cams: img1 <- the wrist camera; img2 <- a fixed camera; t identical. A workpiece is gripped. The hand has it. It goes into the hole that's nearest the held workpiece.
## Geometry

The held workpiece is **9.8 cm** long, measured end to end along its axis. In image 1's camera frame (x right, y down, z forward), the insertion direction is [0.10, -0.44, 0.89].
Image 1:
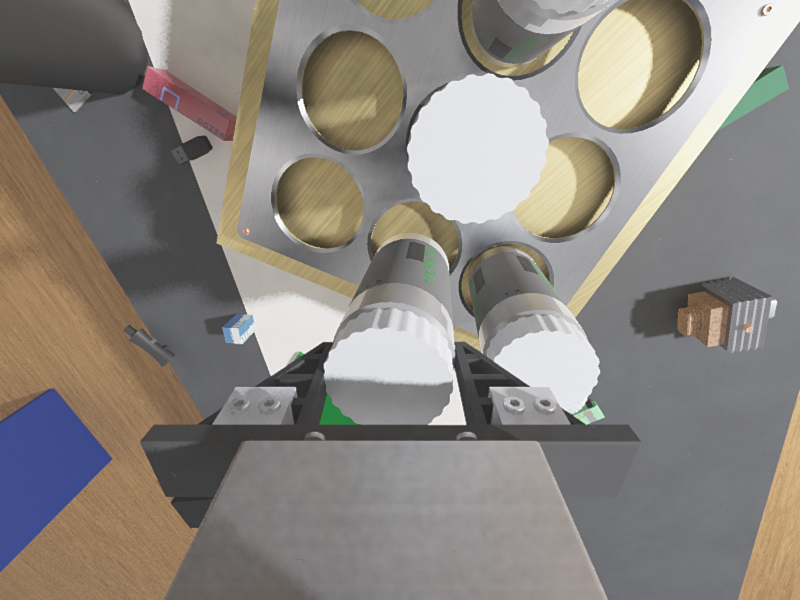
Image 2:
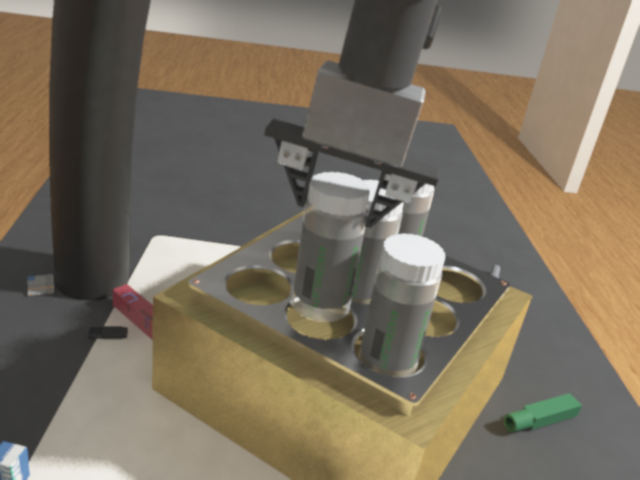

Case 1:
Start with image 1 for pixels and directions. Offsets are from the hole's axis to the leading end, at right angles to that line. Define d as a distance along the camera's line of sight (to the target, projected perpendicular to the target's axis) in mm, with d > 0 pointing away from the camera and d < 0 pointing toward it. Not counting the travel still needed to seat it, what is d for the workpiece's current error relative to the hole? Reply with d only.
8.3
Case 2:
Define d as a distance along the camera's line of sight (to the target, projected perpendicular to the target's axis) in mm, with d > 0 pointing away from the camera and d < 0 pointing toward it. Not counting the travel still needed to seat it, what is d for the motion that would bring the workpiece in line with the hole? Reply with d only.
-8.3
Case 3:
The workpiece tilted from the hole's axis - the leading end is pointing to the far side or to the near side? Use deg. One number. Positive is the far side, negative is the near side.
0.0
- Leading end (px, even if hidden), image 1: (410, 269)
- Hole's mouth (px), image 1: (414, 247)
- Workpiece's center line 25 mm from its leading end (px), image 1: (406, 287)
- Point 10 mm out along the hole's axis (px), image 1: (413, 252)
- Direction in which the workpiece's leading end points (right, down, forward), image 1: [0.10, -0.44, 0.89]
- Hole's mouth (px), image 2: (321, 315)
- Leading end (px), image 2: (320, 306)
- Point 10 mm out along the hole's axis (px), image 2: (322, 304)
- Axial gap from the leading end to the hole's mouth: 14.3 mm
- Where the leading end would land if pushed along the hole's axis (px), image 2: (317, 321)
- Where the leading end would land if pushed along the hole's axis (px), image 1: (412, 260)
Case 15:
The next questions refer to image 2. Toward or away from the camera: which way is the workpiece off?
Toward the camera
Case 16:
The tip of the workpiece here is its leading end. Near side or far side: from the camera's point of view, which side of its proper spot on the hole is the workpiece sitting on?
Near side
